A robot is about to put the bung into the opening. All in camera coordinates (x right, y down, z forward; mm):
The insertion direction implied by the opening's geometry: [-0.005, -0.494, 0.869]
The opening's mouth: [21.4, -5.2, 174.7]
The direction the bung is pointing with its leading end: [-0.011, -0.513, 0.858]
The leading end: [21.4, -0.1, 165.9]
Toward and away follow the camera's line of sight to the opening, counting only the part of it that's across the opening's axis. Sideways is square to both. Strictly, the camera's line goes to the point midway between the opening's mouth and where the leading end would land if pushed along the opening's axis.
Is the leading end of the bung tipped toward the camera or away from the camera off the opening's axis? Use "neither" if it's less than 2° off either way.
neither
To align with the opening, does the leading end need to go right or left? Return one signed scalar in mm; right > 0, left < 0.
0.1
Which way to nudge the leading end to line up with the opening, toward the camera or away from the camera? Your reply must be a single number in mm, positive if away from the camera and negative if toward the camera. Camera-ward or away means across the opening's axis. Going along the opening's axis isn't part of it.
0.0
